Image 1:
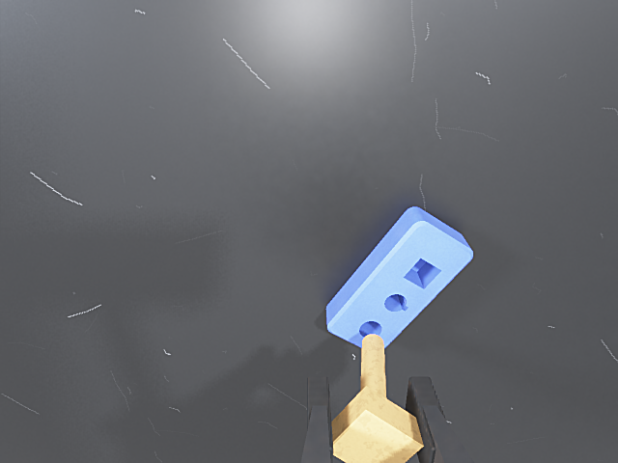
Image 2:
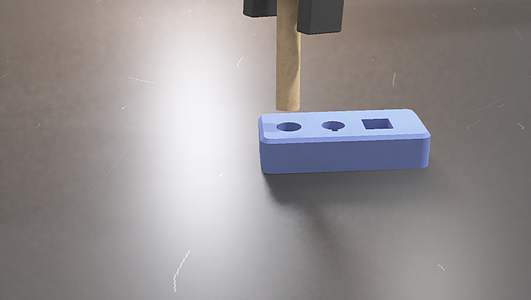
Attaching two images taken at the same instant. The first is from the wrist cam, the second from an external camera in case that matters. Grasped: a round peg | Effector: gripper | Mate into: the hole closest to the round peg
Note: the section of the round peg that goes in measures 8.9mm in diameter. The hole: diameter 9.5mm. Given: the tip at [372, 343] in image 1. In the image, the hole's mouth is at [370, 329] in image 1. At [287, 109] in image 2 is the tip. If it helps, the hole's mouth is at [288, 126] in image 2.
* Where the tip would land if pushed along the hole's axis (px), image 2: [287, 127]
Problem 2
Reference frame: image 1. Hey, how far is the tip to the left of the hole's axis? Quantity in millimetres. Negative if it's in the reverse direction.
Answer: 0
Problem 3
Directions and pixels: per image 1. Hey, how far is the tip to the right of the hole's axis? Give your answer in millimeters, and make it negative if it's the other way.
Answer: 0
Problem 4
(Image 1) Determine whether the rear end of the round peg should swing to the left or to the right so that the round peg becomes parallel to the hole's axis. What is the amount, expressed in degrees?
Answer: 6° right
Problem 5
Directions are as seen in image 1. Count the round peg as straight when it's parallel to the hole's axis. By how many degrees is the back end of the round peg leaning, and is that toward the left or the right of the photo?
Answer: 6°, toward the left.
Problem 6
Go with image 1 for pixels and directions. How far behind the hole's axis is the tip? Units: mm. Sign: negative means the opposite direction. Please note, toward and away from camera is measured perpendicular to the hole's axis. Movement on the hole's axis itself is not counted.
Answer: 1
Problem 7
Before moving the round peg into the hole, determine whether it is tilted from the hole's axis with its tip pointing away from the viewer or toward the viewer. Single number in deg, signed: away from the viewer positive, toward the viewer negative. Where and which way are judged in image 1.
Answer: 9
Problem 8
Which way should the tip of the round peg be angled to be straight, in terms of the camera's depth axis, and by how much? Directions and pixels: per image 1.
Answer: Toward the camera, 9°
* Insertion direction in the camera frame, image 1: [0.00, -0.48, 0.88]
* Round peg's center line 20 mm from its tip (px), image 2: [288, 55]
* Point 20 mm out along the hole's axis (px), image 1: [377, 365]
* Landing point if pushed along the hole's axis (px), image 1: [370, 331]
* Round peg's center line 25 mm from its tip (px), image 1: [373, 385]
